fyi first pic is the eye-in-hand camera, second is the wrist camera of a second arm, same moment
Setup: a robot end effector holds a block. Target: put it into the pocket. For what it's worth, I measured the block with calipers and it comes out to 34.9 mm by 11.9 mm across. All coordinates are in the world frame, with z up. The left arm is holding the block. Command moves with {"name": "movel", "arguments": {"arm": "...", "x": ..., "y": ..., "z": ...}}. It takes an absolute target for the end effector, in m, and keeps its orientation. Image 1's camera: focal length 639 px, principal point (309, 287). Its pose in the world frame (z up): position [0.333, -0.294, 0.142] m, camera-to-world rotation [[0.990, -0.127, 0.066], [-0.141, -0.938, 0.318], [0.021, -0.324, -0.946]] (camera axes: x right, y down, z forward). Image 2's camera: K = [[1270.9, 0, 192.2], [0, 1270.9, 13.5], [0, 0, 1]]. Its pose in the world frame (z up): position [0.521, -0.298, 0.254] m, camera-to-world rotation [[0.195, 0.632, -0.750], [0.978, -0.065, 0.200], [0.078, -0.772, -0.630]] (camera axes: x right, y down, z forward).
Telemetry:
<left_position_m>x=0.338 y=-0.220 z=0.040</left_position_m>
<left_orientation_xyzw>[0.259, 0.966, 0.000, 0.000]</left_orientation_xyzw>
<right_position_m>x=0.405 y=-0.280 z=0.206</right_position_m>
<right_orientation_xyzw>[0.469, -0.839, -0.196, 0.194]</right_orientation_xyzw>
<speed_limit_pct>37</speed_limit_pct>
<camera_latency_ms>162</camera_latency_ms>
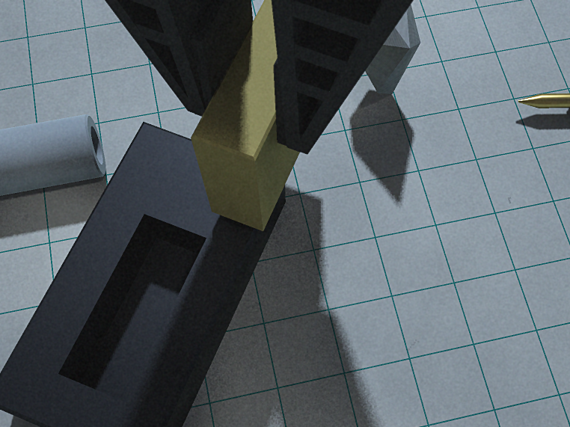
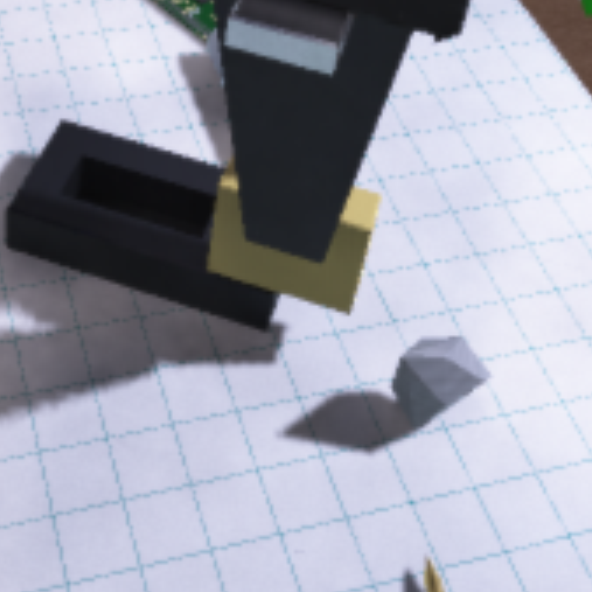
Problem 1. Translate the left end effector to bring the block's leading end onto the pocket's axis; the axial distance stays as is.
{"name": "movel", "arguments": {"arm": "left", "x": 0.306, "y": -0.249, "z": 0.040}}
